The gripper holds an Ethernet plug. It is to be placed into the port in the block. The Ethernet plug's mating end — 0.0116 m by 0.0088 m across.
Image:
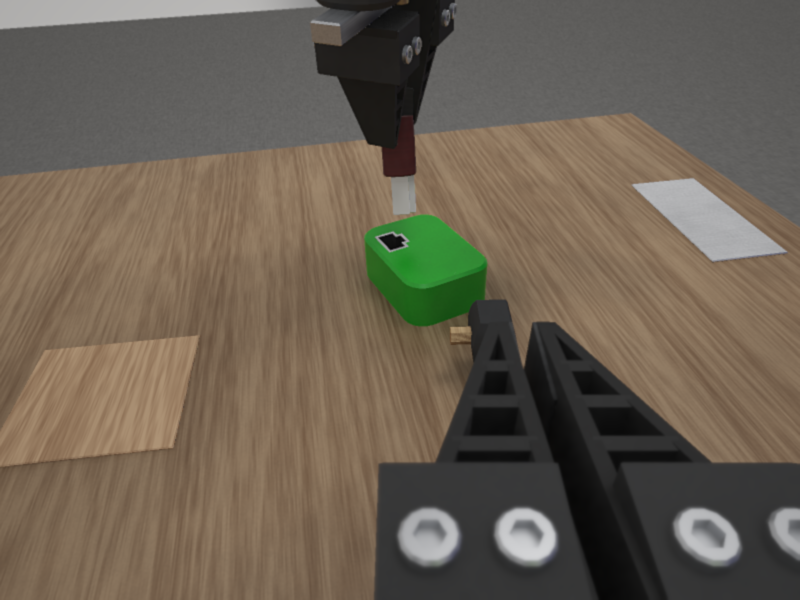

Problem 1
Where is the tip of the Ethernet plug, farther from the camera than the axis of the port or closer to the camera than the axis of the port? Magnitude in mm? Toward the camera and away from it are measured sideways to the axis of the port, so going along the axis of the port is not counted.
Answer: Farther, 2.3 mm

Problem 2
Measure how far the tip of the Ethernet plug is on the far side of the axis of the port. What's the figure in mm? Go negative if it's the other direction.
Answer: 2.3

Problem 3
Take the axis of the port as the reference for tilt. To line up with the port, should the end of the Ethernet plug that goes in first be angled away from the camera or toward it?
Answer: away

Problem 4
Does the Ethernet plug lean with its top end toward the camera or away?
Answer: away

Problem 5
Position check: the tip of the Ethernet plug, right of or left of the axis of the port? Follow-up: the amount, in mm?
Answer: Right, 4.9 mm

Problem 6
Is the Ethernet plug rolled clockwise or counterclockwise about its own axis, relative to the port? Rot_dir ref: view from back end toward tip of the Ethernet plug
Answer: Clockwise

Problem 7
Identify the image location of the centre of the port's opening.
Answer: (391, 241)

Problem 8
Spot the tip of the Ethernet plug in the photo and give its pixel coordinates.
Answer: (402, 211)

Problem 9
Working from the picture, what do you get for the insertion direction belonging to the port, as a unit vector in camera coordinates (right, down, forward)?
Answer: [0.03, 0.80, 0.60]

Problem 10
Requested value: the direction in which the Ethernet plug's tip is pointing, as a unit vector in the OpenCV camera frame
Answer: [0.06, 0.94, 0.33]

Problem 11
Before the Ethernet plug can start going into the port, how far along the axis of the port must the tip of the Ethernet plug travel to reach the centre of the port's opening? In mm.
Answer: 12.5 mm

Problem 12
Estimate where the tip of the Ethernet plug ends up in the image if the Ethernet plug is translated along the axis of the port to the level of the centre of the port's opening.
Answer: (403, 238)

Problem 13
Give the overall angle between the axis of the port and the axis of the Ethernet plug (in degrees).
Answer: 17.5 deg
